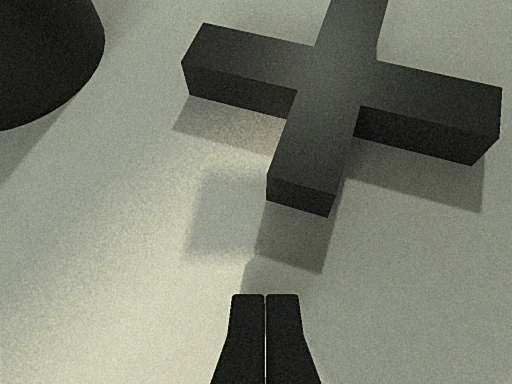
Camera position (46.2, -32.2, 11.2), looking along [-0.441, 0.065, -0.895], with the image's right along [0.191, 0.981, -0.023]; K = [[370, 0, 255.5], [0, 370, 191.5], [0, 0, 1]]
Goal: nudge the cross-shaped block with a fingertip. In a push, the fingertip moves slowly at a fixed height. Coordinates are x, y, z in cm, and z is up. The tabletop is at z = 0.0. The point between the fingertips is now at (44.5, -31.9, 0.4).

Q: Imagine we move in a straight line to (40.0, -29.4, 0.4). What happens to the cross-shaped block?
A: It slides along with almost no turn.
